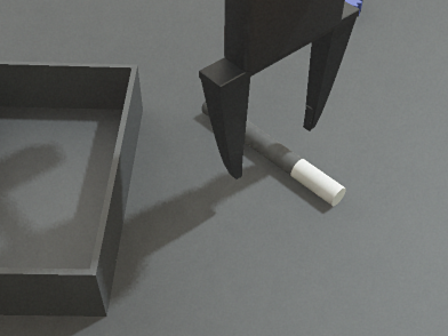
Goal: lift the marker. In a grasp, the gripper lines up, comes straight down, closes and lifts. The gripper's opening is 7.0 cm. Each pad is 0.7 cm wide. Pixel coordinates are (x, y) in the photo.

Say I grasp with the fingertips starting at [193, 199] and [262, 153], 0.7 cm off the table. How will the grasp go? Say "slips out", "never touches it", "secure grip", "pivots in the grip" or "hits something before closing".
hits something before closing
